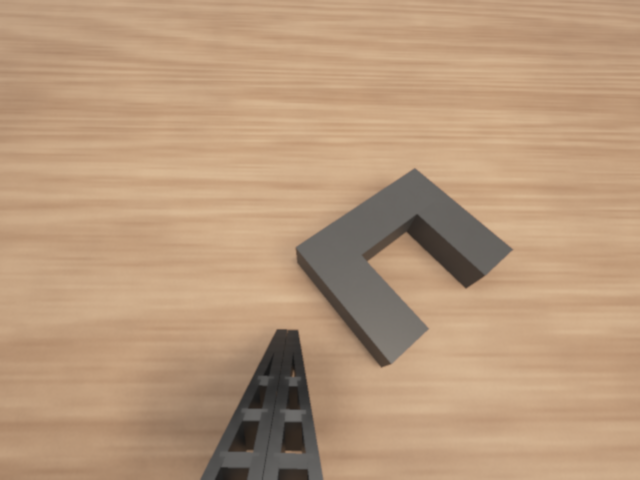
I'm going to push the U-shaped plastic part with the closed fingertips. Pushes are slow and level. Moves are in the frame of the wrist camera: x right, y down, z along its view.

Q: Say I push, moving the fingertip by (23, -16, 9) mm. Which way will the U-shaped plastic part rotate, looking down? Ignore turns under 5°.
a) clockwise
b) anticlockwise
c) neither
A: c
